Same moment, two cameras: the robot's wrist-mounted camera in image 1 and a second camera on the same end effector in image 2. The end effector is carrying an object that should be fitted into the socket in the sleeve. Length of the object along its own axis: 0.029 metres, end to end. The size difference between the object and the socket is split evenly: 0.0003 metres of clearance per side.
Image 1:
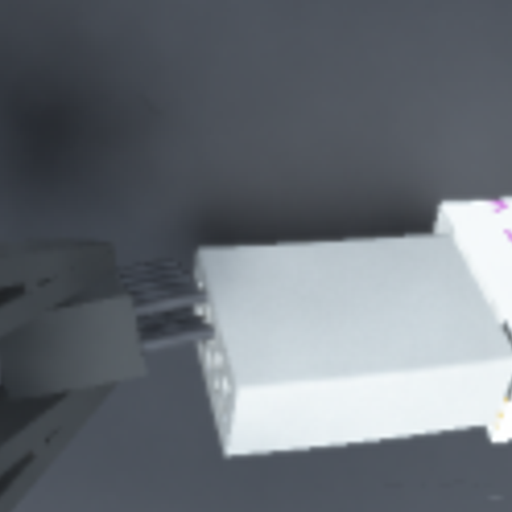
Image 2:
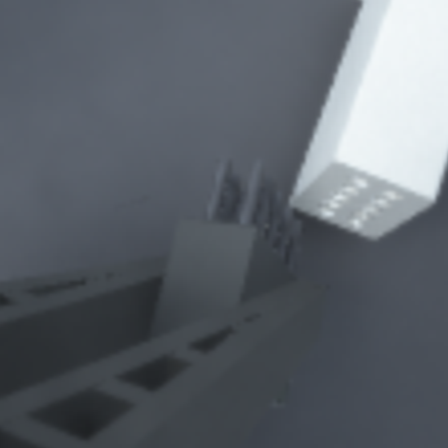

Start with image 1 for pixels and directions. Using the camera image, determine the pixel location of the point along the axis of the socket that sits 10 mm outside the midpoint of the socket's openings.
(145, 353)
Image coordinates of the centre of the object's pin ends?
(192, 295)
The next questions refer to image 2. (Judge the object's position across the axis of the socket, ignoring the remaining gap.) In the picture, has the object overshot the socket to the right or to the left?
It has overshot to the left.
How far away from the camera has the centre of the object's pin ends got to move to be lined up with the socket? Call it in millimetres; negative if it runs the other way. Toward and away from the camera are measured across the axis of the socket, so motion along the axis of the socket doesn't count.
4
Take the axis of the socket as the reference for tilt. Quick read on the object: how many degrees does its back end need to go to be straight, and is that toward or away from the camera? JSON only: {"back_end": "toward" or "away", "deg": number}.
{"back_end": "away", "deg": 5}
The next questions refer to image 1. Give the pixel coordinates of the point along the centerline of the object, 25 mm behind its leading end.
(17, 329)
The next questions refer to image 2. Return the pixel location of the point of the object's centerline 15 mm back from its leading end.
(240, 288)
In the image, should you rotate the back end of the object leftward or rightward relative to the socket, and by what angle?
Leftward, 7°
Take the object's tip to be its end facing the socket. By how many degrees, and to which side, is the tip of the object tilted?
7° to the left
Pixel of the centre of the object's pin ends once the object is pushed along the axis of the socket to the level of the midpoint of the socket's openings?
(273, 165)
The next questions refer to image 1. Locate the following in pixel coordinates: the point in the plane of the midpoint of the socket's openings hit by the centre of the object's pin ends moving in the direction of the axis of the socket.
(223, 294)
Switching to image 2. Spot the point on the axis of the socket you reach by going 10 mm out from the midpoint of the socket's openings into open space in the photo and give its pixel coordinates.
(335, 264)
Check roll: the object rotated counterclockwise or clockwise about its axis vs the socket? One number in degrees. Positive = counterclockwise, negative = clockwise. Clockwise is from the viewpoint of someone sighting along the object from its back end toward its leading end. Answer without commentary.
30
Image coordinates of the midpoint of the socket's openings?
(356, 203)
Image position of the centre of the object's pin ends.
(263, 192)
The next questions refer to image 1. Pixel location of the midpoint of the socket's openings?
(211, 349)
